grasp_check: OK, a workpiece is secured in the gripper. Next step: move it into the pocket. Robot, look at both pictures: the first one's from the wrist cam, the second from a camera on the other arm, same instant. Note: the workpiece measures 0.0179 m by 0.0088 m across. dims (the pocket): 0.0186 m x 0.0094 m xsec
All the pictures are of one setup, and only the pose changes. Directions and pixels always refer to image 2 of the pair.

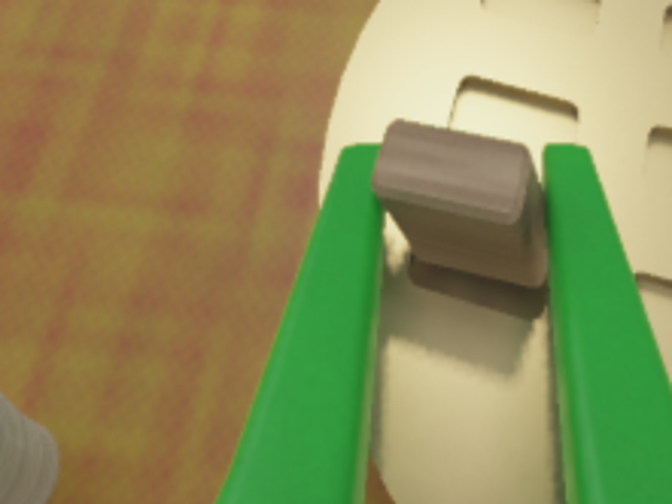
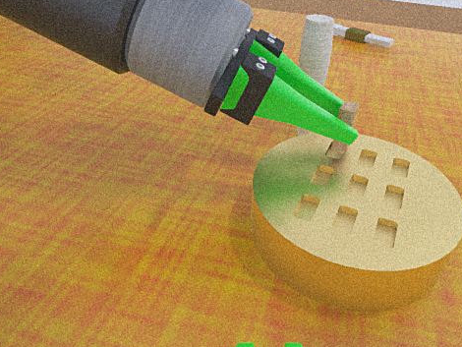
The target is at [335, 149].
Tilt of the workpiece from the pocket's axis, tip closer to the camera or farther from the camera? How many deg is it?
10° closer
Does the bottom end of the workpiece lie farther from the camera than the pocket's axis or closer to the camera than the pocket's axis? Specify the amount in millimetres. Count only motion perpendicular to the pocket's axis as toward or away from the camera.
0.2 mm closer
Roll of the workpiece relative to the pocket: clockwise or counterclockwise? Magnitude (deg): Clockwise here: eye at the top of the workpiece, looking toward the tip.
1° counterclockwise
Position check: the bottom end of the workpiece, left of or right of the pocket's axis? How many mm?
2.4 mm right
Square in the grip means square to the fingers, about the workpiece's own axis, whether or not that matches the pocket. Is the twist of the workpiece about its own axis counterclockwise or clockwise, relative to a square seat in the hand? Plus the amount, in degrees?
14° clockwise

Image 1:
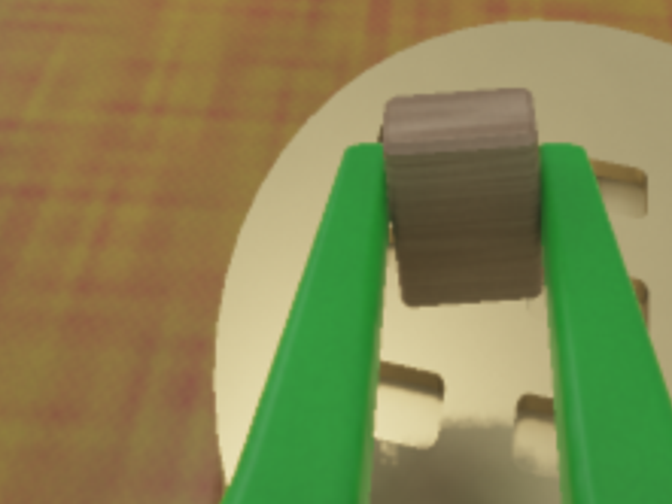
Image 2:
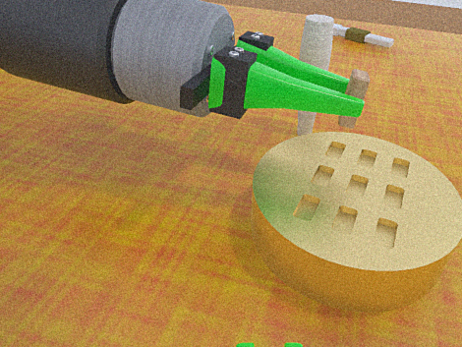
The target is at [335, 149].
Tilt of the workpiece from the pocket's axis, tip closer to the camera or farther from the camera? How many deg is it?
8° closer
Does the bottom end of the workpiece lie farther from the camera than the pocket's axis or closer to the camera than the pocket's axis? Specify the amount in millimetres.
11.0 mm closer
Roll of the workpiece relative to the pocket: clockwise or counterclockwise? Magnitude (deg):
11° counterclockwise
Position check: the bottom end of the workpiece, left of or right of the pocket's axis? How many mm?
2.3 mm right
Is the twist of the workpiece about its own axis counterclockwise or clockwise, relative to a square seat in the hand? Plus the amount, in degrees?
2° counterclockwise

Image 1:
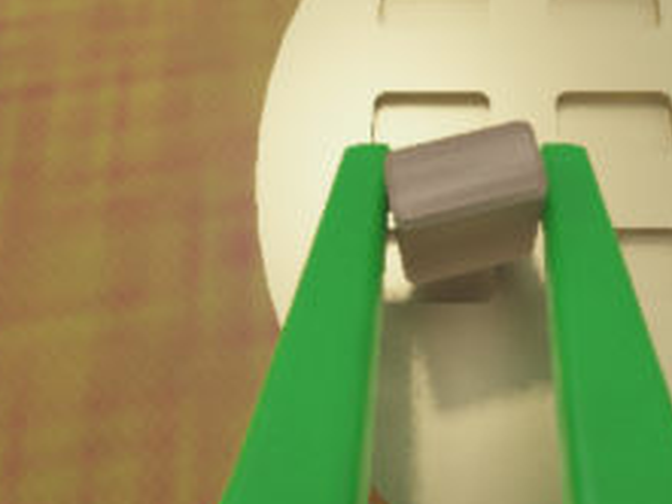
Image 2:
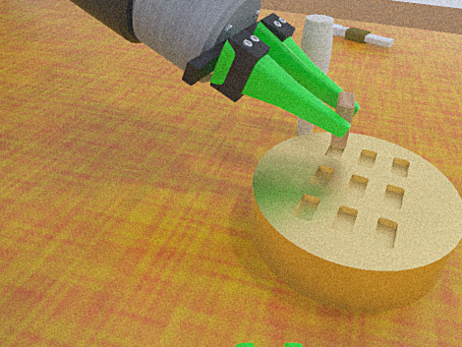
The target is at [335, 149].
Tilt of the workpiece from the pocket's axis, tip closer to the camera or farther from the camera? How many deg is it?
0°
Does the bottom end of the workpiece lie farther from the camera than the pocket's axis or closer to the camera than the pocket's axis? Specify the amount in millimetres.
5.3 mm closer
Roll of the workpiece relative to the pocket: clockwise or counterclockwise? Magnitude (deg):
13° counterclockwise
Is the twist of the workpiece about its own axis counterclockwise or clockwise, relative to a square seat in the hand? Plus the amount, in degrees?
13° counterclockwise

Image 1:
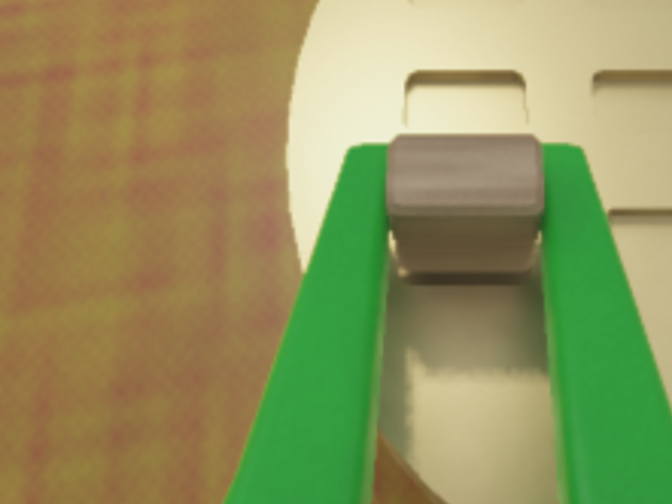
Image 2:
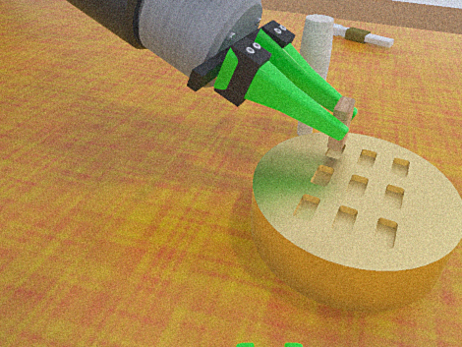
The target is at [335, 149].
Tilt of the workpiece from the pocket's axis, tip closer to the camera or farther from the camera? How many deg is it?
0°
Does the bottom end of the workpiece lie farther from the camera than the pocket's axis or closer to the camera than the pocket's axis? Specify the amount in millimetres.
0.0 mm
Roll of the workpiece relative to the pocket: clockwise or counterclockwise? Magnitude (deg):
0°
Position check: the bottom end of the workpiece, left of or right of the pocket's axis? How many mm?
0.0 mm
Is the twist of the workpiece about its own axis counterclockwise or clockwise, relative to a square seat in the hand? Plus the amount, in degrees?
0°

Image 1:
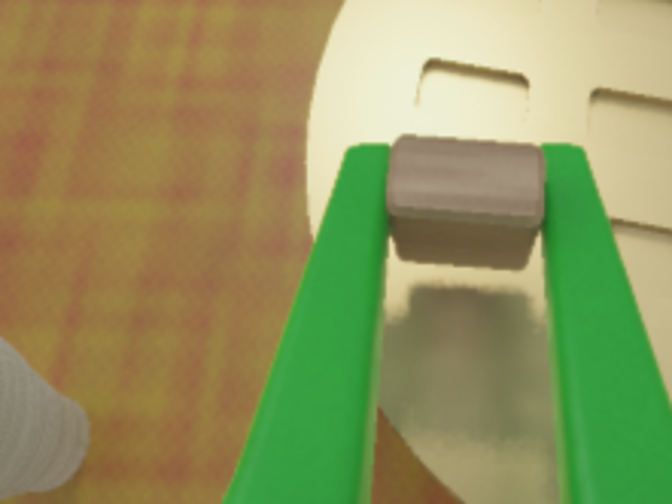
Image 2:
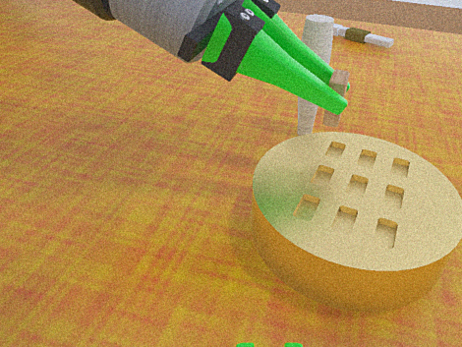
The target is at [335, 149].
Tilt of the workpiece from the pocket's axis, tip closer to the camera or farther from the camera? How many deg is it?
0°
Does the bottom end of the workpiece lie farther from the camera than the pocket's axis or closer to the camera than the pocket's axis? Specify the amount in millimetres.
1.5 mm closer
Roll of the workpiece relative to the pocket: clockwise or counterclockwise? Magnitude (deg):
6° counterclockwise
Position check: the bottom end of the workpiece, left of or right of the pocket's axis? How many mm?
5.6 mm left
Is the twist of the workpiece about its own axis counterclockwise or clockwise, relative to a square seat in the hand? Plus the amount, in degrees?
4° clockwise

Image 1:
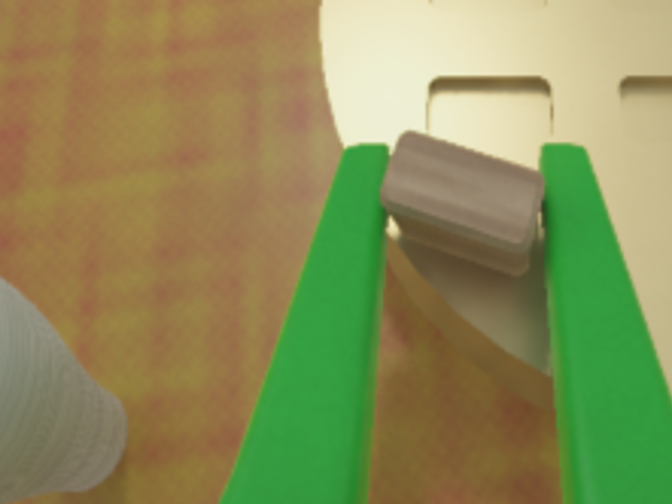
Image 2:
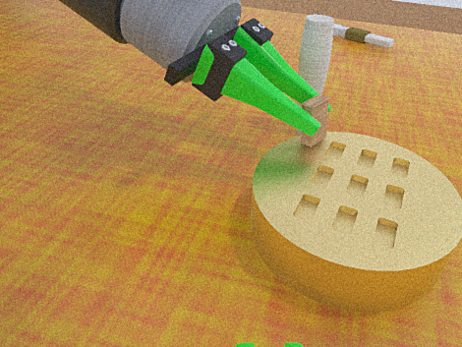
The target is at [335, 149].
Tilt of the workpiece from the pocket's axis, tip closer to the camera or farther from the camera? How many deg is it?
3° closer
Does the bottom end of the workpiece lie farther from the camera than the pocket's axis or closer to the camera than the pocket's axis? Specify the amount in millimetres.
5.6 mm farther
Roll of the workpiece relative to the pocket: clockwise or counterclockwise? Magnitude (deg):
17° clockwise
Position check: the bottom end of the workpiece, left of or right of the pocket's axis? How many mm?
14.3 mm left
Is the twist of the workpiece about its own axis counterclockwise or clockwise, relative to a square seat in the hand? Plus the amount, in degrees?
17° clockwise
